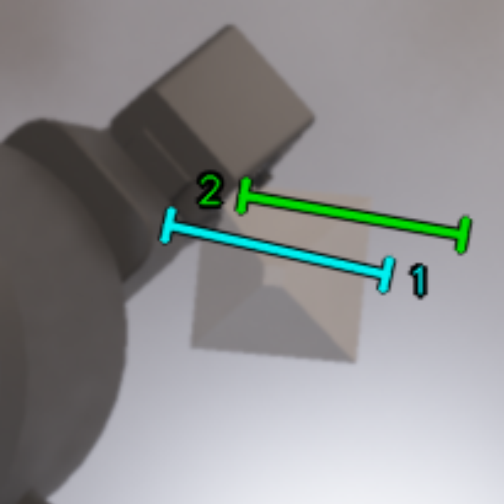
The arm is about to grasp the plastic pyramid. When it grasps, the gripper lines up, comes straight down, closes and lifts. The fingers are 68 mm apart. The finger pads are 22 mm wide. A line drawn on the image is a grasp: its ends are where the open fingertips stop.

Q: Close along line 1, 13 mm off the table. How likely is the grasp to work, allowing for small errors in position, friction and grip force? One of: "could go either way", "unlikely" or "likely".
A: unlikely
